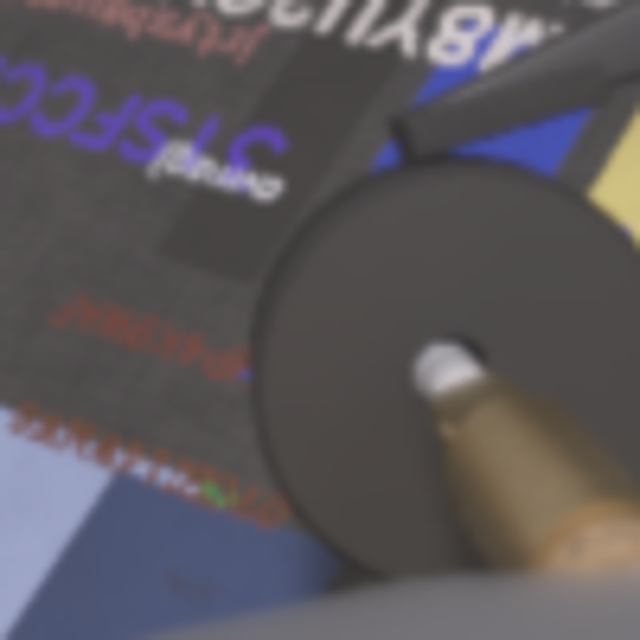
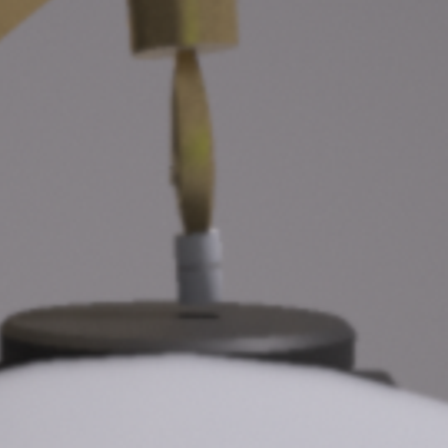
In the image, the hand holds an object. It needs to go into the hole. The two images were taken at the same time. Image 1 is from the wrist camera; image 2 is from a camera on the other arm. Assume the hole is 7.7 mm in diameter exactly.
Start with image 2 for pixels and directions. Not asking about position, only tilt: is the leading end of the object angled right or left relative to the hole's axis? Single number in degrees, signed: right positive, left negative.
5
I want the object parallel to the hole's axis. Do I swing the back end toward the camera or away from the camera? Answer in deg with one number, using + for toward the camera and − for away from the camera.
-4
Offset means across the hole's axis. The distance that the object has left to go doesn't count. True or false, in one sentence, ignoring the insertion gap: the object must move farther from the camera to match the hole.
False, it must not move farther from the camera.
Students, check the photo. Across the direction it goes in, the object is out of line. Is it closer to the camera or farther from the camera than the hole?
Farther
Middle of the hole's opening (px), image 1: [456, 368]
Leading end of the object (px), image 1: [444, 372]
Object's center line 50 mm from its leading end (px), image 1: [546, 504]
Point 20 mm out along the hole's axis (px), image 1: [479, 402]
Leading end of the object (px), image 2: [200, 301]
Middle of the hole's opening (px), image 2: [197, 316]
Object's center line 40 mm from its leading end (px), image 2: [184, 38]
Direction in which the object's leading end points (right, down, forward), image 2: [0.09, 0.96, 0.28]
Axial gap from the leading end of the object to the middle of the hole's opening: 2.2 mm
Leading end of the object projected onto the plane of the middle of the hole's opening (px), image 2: [200, 314]
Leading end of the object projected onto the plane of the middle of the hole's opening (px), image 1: [441, 368]
